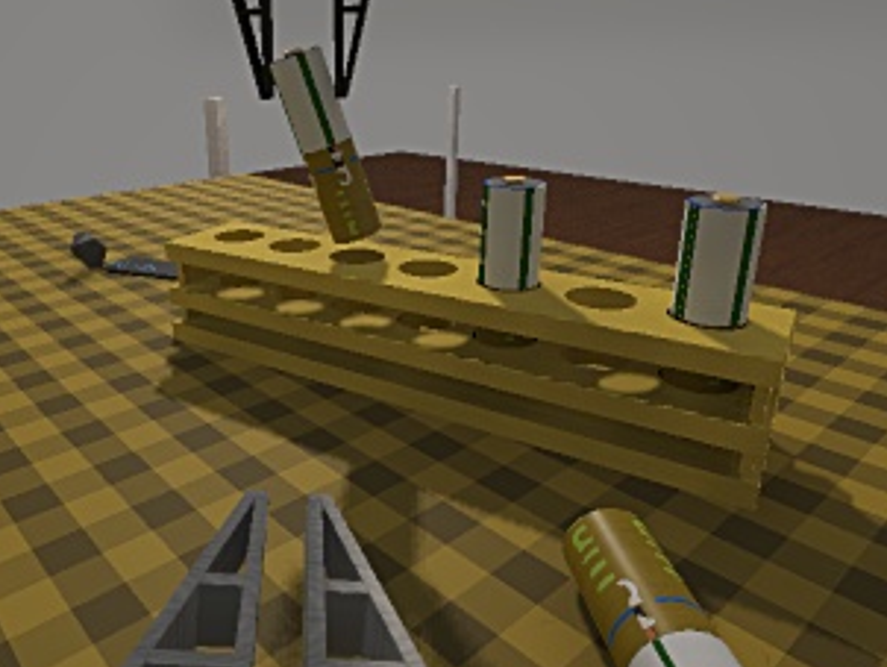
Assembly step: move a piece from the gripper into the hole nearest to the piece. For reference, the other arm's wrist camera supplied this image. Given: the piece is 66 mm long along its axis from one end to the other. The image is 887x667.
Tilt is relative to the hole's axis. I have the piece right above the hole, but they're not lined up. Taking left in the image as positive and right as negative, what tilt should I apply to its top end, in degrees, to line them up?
-18.5°
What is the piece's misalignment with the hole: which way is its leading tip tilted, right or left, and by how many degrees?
Right, 18.5 degrees
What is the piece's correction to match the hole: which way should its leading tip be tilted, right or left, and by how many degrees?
Left, 18.5 degrees
